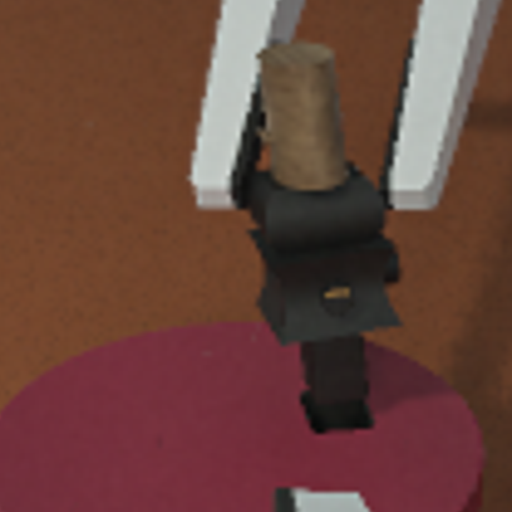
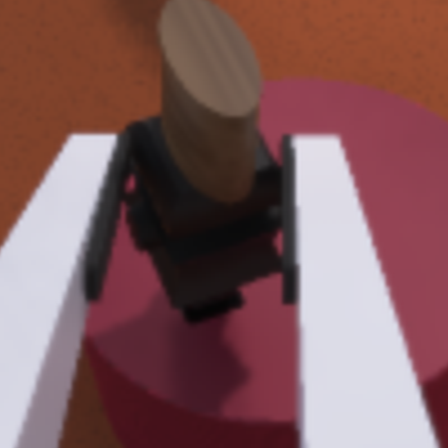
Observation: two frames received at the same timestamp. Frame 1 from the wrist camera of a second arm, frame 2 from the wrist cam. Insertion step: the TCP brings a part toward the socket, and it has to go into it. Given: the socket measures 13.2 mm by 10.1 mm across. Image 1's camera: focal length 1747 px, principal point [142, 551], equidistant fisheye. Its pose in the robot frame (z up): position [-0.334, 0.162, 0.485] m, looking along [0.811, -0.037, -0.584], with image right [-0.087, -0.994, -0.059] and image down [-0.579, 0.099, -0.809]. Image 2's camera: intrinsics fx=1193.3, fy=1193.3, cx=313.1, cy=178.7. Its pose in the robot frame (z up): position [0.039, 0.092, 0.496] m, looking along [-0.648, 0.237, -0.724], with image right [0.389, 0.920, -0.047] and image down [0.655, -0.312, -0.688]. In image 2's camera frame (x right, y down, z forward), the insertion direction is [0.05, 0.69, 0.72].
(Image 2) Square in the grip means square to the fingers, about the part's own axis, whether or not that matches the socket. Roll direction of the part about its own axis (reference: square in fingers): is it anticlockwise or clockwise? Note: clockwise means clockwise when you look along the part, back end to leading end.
Anticlockwise

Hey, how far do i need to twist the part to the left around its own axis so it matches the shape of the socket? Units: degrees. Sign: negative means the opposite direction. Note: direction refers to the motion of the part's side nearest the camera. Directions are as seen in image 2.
+2

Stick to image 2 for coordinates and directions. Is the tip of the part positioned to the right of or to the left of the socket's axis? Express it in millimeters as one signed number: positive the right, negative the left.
0.0

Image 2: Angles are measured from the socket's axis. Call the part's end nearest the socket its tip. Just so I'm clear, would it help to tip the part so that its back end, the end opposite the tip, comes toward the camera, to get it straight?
No

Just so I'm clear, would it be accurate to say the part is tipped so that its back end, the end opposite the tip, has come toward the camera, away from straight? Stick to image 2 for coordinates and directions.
Yes
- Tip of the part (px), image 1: [336, 390]
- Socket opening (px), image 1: [336, 409]
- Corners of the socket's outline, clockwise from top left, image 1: [300, 392], [358, 386], [374, 427], [313, 432]
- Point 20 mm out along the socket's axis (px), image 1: [336, 303]
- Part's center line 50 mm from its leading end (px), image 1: [300, 96]
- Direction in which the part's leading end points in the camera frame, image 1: [0.15, 0.89, 0.43]
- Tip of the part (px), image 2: [202, 275]
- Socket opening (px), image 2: [204, 286]
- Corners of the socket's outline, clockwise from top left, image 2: [165, 269], [218, 250], [245, 304], [189, 324]
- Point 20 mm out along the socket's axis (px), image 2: [190, 209]
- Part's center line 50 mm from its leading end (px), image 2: [209, 86]
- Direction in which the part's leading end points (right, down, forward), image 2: [-0.09, 0.58, 0.81]
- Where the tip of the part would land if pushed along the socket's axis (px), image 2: [205, 288]
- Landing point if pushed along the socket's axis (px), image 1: [336, 408]
